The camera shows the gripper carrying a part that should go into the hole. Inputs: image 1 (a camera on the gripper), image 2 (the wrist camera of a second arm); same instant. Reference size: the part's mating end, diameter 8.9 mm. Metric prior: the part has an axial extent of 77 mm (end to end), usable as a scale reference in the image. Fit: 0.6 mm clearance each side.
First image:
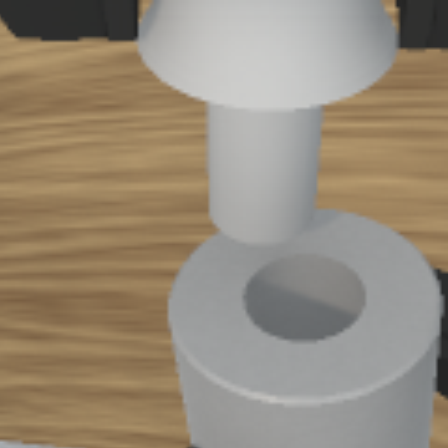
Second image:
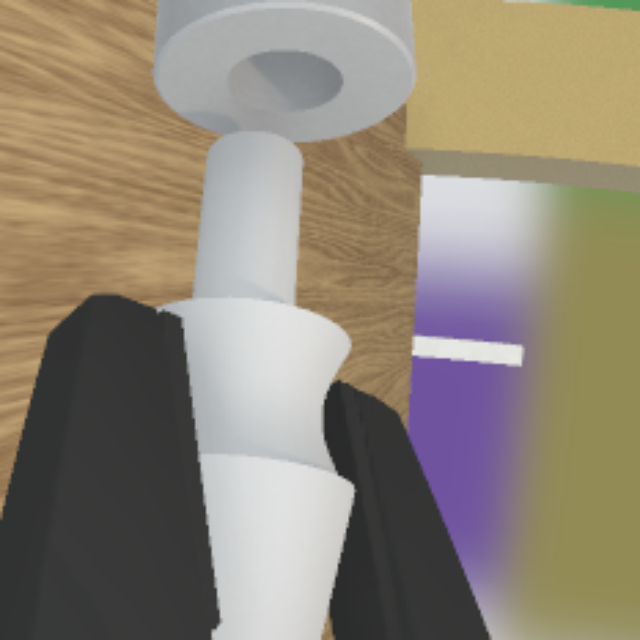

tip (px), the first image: (261, 211)
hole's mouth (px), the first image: (304, 296)
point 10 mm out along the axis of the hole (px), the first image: (300, 212)
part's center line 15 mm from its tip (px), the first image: (266, 76)
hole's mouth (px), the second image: (284, 82)
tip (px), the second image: (255, 155)
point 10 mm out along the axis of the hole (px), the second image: (284, 178)
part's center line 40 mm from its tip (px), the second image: (223, 579)
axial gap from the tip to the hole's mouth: 3.4 mm
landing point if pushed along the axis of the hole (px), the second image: (255, 125)
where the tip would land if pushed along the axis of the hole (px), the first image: (264, 238)
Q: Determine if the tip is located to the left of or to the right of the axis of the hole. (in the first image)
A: left
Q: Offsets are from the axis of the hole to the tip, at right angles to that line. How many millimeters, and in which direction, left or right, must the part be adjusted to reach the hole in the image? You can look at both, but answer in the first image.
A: 3.1 mm, right
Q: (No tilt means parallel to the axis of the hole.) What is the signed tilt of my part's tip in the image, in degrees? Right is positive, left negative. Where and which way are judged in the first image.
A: -5°
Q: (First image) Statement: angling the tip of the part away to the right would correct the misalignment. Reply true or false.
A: true
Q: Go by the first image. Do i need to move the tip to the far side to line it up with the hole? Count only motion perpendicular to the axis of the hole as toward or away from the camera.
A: no
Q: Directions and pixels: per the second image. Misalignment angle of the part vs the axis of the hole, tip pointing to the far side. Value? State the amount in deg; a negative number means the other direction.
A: 3
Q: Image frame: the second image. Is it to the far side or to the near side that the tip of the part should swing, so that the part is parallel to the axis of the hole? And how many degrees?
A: near side, 3°
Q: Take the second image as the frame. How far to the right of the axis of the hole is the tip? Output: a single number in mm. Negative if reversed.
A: -2.6
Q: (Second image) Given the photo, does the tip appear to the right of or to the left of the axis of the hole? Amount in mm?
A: left, 2.6 mm
